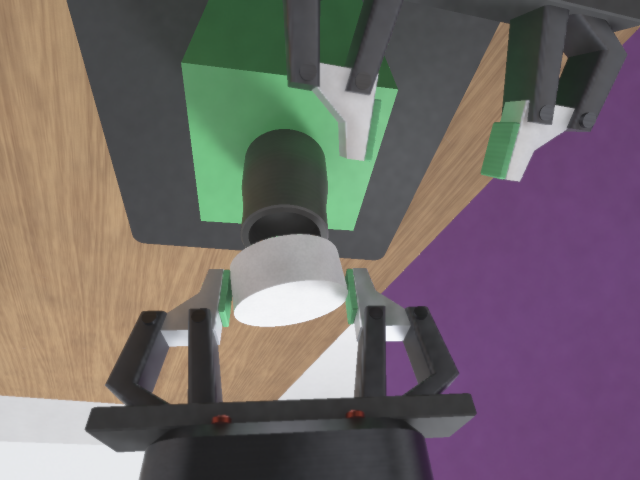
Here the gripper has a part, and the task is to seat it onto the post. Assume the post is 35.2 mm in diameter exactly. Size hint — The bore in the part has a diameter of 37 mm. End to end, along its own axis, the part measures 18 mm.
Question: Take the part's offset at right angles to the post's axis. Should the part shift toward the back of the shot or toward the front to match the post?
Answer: Toward the front

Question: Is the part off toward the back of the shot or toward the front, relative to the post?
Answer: Toward the back

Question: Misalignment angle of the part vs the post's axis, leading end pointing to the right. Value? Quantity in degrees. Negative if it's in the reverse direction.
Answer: -9.4

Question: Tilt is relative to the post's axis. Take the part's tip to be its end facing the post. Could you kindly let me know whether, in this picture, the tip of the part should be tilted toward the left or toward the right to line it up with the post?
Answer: The tip should be tilted toward the right.

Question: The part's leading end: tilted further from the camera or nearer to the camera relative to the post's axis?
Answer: Nearer

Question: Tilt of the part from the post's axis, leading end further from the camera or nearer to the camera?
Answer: Nearer

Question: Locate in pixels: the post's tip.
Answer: x=284, y=237

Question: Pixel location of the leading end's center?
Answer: x=284, y=262

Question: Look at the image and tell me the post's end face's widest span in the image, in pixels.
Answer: 85 px

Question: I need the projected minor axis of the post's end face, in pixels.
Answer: 56 px

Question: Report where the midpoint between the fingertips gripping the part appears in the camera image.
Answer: x=289, y=277

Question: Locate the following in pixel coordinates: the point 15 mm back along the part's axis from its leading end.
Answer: x=291, y=299

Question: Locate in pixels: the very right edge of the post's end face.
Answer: x=326, y=238

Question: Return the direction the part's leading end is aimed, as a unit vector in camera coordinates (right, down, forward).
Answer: [-0.20, -0.85, 0.49]

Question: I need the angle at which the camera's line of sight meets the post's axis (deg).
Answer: 48.3 deg

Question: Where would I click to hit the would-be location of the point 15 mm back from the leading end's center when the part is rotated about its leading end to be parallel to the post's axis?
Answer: x=284, y=296

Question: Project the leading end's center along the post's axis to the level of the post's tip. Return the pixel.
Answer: x=285, y=240

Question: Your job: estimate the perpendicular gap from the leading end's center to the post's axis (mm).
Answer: 2 mm
